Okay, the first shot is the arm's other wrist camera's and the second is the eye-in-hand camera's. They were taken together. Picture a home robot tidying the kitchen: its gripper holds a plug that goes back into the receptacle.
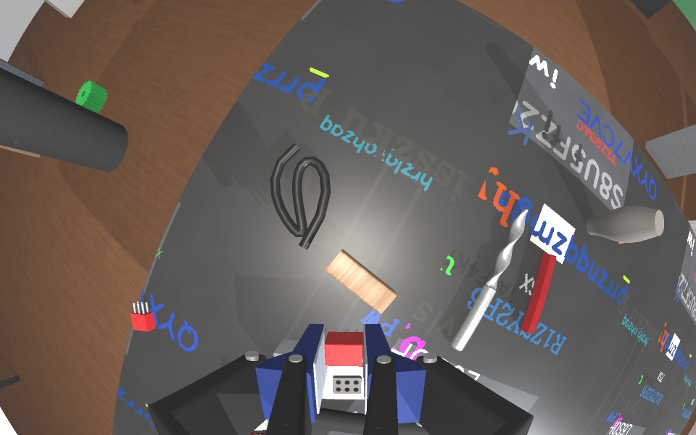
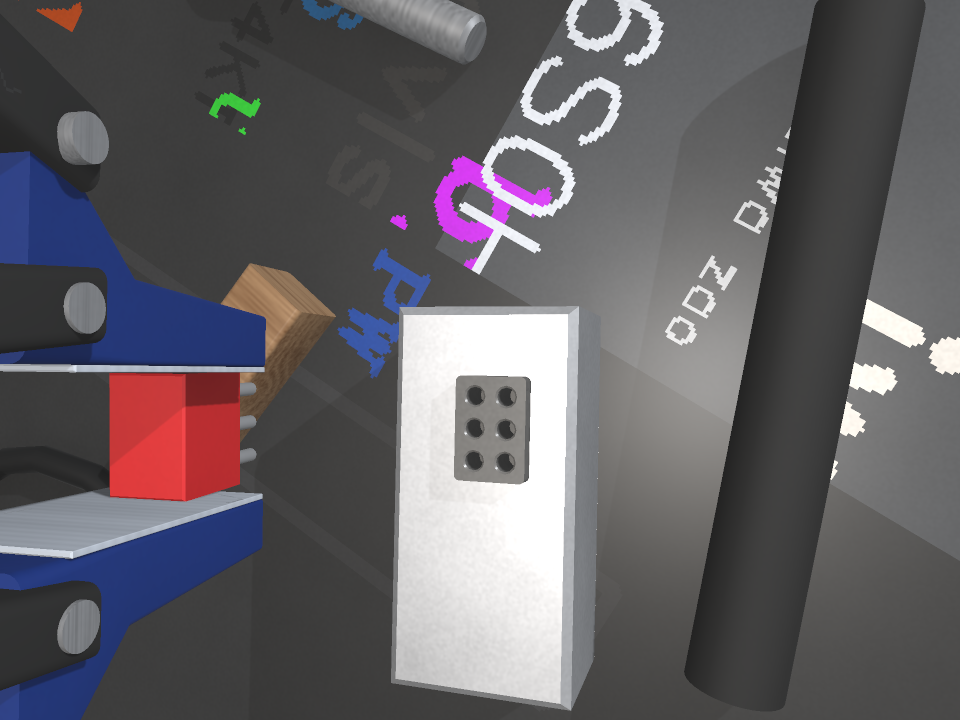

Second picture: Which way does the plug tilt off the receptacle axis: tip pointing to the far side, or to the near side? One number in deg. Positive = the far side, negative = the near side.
+4
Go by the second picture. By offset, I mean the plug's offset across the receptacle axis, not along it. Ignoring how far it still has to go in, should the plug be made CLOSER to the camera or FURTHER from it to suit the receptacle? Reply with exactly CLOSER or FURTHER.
CLOSER
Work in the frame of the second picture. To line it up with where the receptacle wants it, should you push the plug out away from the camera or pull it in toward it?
Pull in
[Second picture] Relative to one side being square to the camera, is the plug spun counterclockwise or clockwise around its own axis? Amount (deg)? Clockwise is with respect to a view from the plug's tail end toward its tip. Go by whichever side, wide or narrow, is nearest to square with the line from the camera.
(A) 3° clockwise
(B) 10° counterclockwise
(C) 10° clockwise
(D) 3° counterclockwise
C
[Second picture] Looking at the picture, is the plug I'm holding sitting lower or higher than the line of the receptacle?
higher
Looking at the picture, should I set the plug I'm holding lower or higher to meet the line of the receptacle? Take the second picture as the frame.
lower
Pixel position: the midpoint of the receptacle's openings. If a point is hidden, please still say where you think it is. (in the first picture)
(347, 386)
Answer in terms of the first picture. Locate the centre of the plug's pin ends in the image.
(346, 335)
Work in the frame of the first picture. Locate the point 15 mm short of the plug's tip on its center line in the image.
(344, 349)
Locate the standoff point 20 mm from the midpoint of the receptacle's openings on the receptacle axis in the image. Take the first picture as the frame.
(345, 405)
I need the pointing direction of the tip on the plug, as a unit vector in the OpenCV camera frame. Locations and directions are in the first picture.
[0.06, -0.02, 1.00]
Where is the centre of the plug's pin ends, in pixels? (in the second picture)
(235, 421)
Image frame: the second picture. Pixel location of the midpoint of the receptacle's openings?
(489, 429)
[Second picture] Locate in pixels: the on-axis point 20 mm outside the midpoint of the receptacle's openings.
(445, 439)
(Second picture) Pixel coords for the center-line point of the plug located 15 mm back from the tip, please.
(176, 431)
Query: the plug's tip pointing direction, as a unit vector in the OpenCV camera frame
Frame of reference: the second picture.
[0.23, -0.02, 0.97]
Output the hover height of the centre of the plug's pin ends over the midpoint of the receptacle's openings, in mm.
11.7
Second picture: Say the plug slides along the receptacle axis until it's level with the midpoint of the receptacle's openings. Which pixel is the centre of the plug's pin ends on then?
(277, 417)
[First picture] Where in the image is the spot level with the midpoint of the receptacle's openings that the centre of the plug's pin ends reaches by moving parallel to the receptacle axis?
(347, 327)
